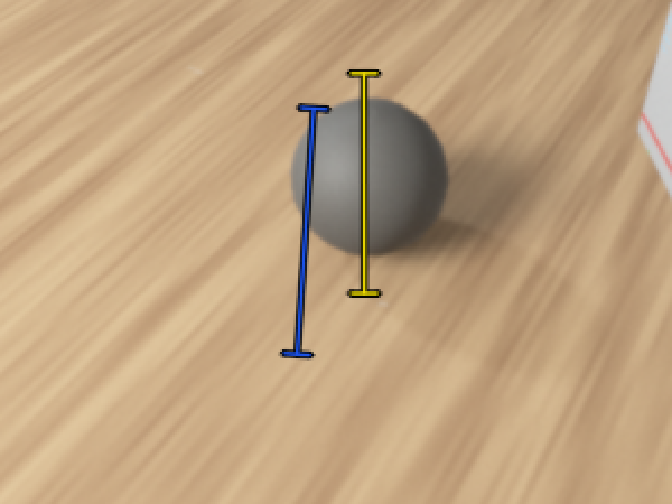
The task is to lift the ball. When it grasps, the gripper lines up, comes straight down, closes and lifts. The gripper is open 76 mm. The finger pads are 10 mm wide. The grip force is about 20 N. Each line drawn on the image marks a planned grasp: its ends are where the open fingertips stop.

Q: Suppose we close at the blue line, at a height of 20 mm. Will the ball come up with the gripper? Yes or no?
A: No
